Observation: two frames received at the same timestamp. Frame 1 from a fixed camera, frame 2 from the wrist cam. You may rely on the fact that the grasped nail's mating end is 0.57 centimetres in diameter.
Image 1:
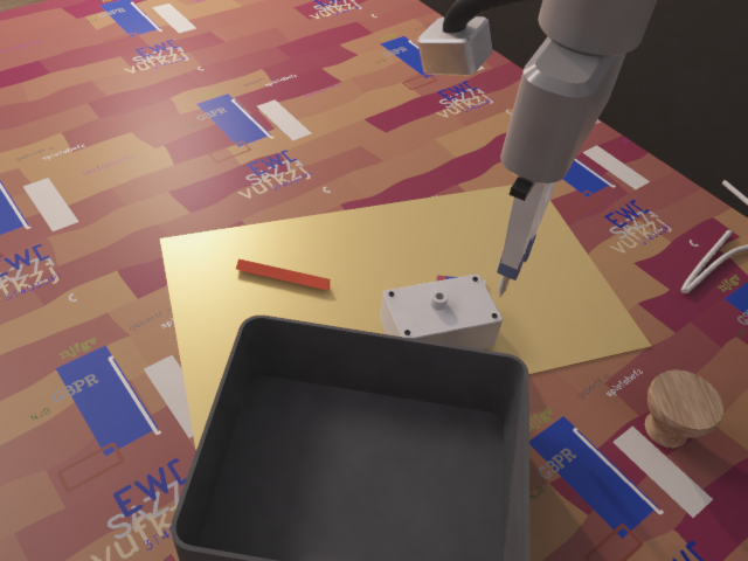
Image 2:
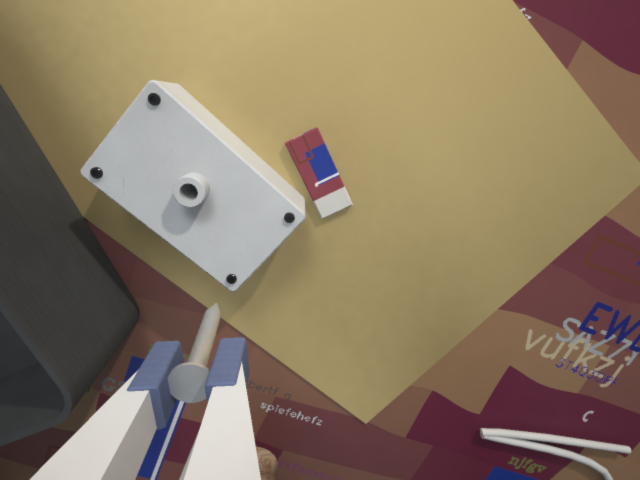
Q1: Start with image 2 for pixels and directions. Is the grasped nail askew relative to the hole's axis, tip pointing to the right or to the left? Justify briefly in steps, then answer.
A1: Tip at (216, 303)
30 mm back along its center line: (201, 349)
If it were straight, that would be at (197, 349)
The difference has a component of 4.6 px to the right
At about 3.27 px/mm, that's 4.6 / 3.27 = 1.4 mm
Its tail end leans asin(1.4 / 30) = 3° that way, so its tip points to the left
Answer: Left
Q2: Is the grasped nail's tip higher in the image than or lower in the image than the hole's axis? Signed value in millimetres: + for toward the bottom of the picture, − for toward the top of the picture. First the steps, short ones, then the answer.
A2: Tip at (216, 303), hole at (188, 192)
Gap along the axis ≈ 14.7 mm
Pushed straight in, it lands at (223, 287)
Its miss has a component of 95.6 px toward the bottom of the picture
Scale that way ≈ 2.39 px/mm
Offset = 95.6 / 2.39 = 40.0 mm
Answer: 40.0
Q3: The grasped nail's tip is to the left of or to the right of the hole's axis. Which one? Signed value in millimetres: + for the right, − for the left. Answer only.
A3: 9.9
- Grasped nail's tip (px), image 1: (499, 297)
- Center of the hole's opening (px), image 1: (439, 296)
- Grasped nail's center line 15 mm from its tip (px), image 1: (504, 282)
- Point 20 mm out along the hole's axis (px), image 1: (443, 277)
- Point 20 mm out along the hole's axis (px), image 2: (173, 204)
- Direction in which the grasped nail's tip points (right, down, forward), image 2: [-0.10, -0.32, 0.94]
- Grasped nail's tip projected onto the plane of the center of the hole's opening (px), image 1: (495, 310)
